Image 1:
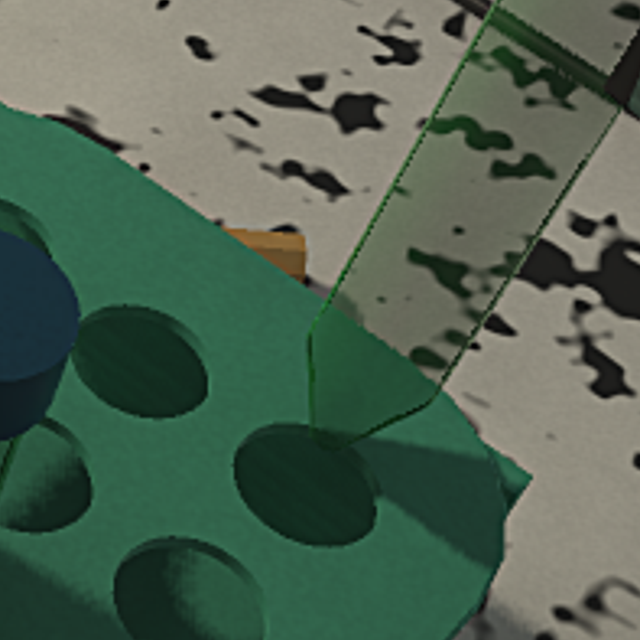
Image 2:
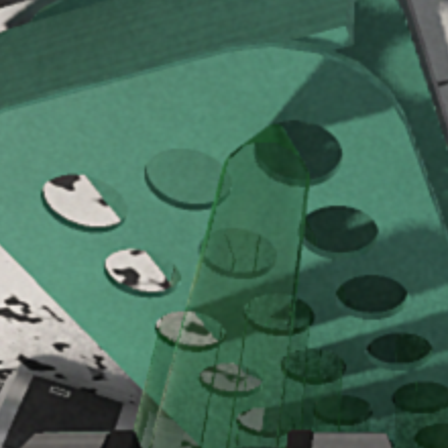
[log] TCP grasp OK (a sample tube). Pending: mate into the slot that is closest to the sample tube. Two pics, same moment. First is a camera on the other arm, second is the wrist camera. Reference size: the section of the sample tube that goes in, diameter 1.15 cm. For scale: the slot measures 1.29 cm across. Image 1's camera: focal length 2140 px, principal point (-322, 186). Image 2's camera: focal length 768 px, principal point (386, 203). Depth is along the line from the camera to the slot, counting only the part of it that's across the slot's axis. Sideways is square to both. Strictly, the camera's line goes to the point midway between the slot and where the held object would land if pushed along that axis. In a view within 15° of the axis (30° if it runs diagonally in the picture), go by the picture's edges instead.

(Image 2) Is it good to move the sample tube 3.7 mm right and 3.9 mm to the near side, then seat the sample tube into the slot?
No. That move goes the wrong way. Swing the sample tube's tail end 4.3° to the far side, pivoting on its tip. Move the sample tube 3.7 mm right and 3.9 mm to the far side. Then guide it straight in.
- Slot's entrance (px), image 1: (307, 483)
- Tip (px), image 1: (326, 438)
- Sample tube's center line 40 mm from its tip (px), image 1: (530, 101)
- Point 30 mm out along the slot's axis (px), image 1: (433, 252)
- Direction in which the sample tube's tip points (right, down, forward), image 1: [-0.17, 0.70, 0.69]
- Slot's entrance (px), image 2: (298, 155)
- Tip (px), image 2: (274, 132)
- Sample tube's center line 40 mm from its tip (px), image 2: (231, 362)
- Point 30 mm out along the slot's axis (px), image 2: (278, 324)
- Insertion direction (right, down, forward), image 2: [0.00, -0.71, 0.70]
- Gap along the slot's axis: 0.3 mm
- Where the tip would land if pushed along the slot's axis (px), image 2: (275, 130)
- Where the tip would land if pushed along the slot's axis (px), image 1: (325, 440)
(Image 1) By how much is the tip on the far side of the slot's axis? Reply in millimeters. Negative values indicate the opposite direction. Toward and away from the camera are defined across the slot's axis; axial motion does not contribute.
5.4
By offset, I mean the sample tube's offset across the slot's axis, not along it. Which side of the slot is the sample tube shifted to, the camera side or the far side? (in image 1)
The far side, 5.4 mm.
